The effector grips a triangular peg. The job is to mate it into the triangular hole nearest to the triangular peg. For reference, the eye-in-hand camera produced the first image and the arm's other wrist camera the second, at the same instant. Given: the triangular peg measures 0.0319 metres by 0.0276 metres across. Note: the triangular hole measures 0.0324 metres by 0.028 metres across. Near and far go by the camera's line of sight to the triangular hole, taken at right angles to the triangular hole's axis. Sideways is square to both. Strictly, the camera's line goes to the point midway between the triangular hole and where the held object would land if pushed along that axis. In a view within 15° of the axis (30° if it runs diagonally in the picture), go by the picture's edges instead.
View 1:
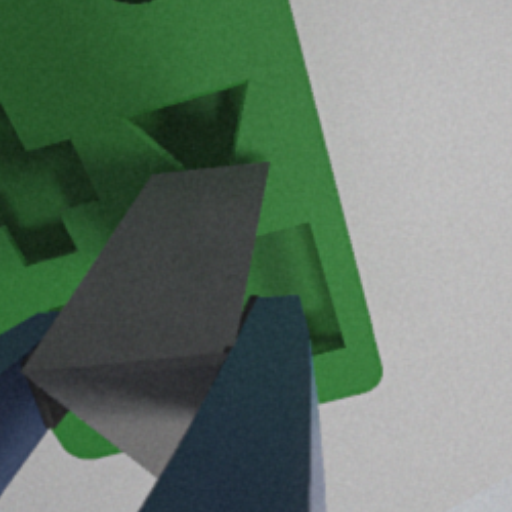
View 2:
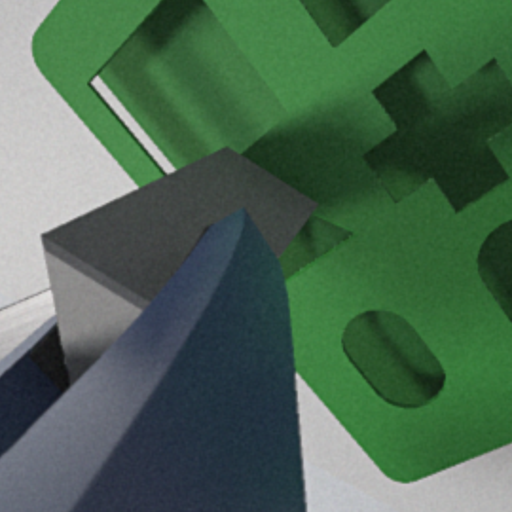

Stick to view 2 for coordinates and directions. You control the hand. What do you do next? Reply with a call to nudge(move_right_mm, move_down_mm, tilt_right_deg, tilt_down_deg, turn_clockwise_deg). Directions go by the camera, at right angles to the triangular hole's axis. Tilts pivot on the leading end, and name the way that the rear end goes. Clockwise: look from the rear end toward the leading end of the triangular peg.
nudge(10.6, 12.7, -1, 3, -9)
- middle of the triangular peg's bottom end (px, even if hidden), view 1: (218,199)
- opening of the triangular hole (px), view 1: (197,137)
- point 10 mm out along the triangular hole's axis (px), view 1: (192,147)
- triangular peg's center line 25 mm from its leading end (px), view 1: (205,236)
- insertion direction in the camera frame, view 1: [-0.06, -0.53, 0.85]
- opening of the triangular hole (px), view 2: (296,238)
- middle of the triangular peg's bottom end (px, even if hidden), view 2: (260,200)
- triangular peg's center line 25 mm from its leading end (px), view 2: (234,222)
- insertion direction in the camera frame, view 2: [0.23, -0.45, 0.86]
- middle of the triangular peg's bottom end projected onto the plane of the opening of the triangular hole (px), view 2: (262,197)
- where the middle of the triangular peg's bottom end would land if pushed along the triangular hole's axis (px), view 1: (219,196)
